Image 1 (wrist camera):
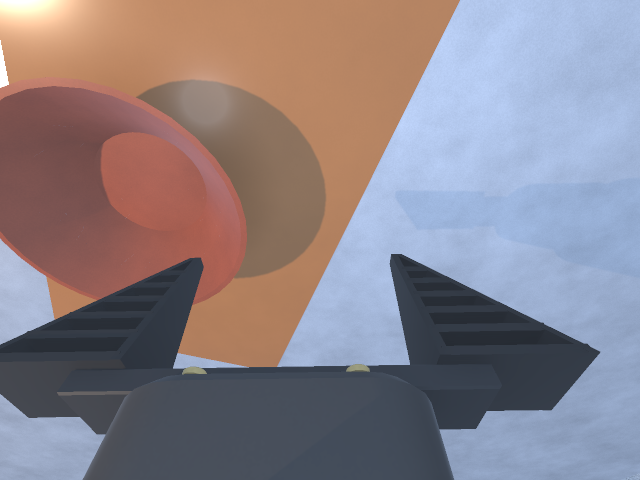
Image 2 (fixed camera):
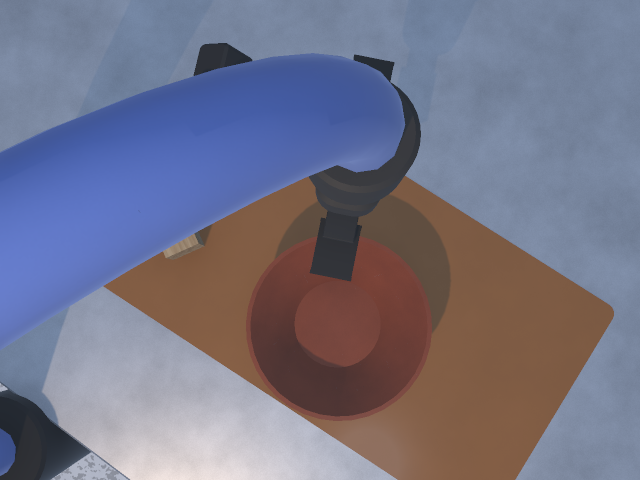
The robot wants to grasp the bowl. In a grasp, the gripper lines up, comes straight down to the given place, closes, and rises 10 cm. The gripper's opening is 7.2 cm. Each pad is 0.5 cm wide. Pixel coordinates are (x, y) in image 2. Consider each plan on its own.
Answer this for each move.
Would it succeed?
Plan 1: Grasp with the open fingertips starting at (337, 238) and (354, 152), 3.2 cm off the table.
No
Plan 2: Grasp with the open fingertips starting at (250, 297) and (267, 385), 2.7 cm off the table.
No
